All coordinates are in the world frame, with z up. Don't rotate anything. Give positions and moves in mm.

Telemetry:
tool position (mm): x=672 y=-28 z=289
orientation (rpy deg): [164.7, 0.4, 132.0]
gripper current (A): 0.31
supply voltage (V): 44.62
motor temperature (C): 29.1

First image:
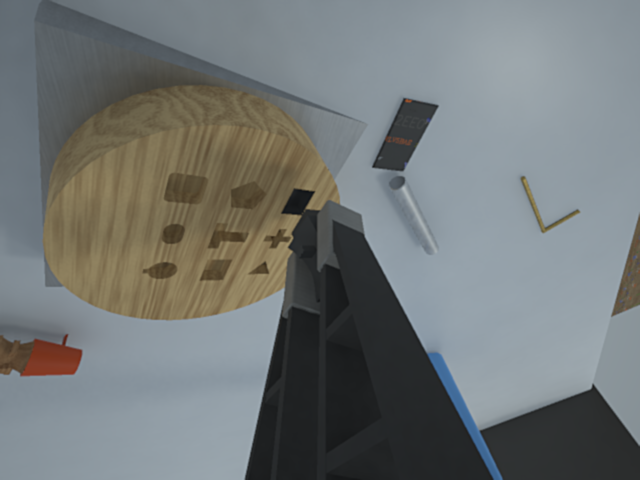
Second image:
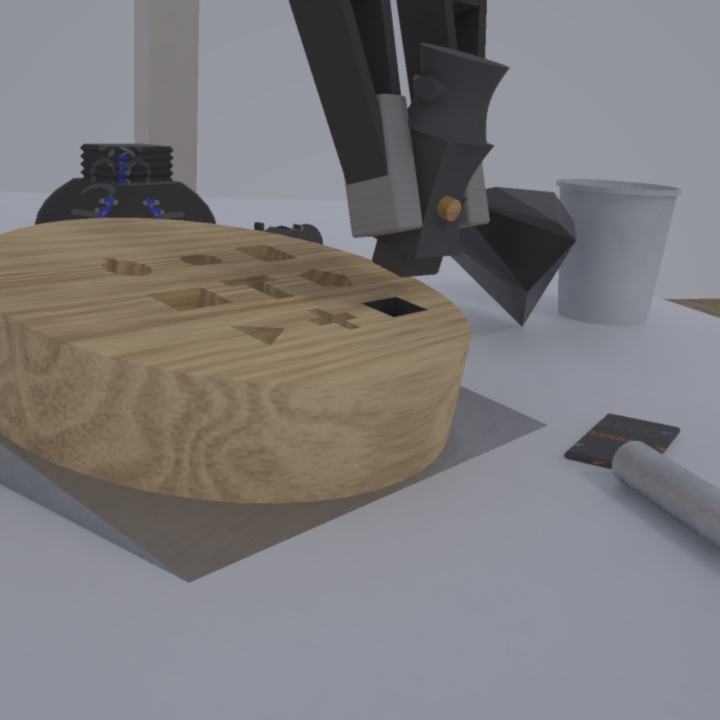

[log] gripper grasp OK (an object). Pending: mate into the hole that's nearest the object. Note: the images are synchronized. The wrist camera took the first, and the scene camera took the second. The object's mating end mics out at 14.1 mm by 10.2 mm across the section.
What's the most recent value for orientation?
[164.7, 0.4, 132.0]

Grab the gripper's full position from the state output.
x=672 y=-28 z=289
